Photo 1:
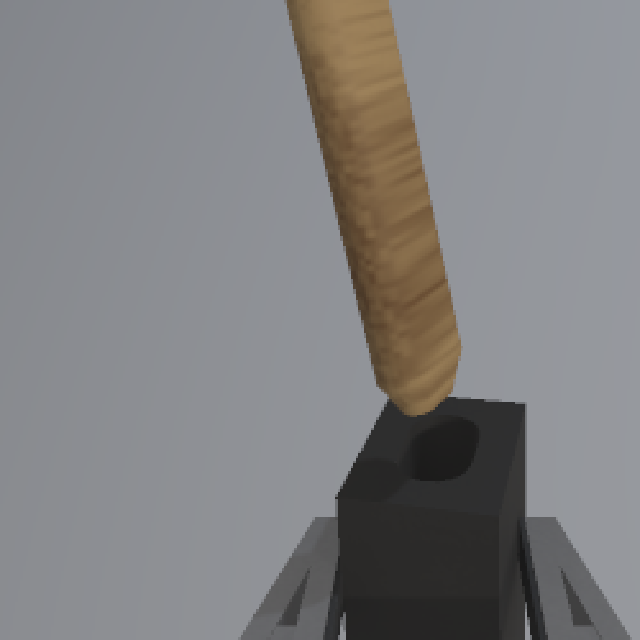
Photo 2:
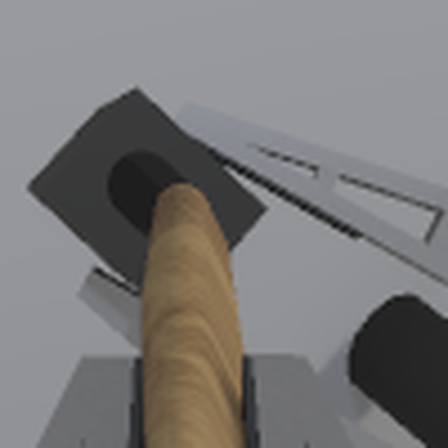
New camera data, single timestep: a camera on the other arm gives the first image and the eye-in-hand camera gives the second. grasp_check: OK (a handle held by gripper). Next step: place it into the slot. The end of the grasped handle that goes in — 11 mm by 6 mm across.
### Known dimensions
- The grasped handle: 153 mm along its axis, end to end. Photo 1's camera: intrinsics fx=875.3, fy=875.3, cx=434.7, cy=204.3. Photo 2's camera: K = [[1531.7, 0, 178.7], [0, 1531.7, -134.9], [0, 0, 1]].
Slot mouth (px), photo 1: [439, 446]
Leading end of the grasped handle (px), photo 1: [427, 399]
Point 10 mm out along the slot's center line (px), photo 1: [437, 364]
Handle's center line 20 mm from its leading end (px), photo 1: [386, 215]
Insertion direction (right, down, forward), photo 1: [0.02, 0.96, 0.29]
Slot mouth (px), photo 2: [156, 199]
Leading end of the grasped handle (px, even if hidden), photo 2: [191, 226]
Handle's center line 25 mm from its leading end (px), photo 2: [192, 266]
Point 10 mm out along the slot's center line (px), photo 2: [167, 200]
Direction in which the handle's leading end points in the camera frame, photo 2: [0.01, 0.08, 1.00]
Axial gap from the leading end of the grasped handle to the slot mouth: 8 mm
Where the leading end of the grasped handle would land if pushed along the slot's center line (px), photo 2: [182, 224]
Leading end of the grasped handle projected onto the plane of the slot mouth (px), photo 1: [429, 468]

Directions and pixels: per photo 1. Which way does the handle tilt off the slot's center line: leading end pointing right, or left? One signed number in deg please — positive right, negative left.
10.1

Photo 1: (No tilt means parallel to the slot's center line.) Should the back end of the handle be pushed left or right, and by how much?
Right, 10.1°

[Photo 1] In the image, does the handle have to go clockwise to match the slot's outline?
No.

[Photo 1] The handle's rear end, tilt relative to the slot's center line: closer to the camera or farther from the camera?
Farther

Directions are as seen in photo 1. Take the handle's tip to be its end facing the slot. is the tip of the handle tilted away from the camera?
no

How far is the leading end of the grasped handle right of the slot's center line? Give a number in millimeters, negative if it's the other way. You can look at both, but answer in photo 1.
-1

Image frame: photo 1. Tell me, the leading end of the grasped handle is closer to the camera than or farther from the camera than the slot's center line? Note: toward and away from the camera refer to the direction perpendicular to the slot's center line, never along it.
Closer

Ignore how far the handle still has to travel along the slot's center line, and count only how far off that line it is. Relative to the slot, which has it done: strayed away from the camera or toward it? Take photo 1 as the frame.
toward

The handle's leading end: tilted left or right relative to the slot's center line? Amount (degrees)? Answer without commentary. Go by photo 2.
8.0° right

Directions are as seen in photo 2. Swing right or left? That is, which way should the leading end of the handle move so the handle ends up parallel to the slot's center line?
Left
